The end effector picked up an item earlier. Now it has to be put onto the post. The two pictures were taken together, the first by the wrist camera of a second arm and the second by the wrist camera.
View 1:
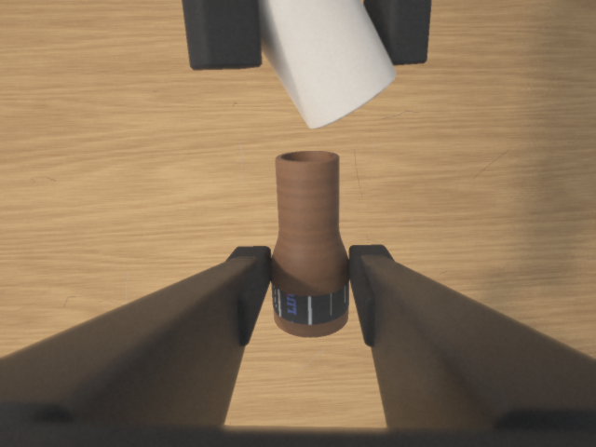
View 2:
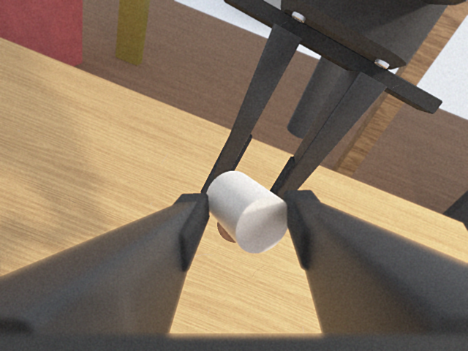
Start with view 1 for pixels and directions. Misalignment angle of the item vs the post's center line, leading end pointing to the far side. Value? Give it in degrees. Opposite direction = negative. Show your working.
If it were straight, the item would be seen about 87° from end-on
It's seen about 80° from end-on
Its back end leans 87 - 80 = 7° to the near side, so its leading end points to the far side
Answer: 7
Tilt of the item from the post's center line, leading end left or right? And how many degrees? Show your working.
Leading end at (351, 101)
10 mm back along its center line: (324, 53)
If it were straight, that would be at (352, 43)
The difference has a component of 27.9 px left
At about 5.55 px/mm, that's 27.9 / 5.55 = 5.0 mm
Its back end leans asin(5.0 / 10) = 30° that way, so its leading end points right
Answer: 30 degrees right
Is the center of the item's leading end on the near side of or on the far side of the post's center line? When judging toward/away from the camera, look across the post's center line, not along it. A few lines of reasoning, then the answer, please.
View 1: leading end at (351, 101), post at (307, 156)
View 2: leading end at (229, 195), post at (235, 225)
Let g be the gap along the axis, d the offset away from view 1's camera, and s the offset to the right in view 1
s ≈ 9.4 mm
In view 1 it looks 10.0 mm out along the axis: 0.98 g + 0.18 d - 0.01 s = 10.0
In view 2 it looks -10.5 mm out along the axis: 0.36 g + 0.87 d - 0.35 s = -10.5
Solving: g = 12.8 mm, d = -13.6 mm
Answer: Near side
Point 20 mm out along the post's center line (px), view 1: (304, 64)
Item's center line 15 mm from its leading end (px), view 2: (249, 213)
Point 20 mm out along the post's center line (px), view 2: (232, 246)
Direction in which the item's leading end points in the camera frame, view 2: [-0.44, -0.33, 0.83]
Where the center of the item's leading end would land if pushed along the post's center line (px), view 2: (231, 187)
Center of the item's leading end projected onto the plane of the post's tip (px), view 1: (350, 167)
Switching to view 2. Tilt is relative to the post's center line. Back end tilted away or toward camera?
away
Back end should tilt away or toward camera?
toward
